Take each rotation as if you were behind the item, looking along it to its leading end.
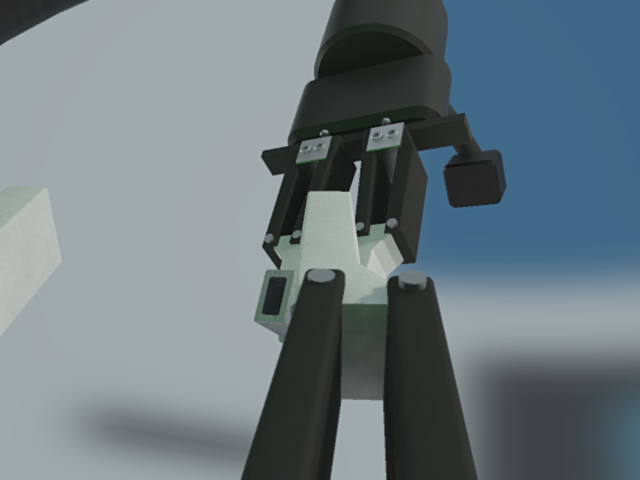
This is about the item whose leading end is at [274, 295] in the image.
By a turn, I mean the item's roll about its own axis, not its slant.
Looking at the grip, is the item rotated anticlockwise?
yes
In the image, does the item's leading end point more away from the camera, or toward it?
toward
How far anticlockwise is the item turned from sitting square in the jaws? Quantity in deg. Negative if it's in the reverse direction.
8
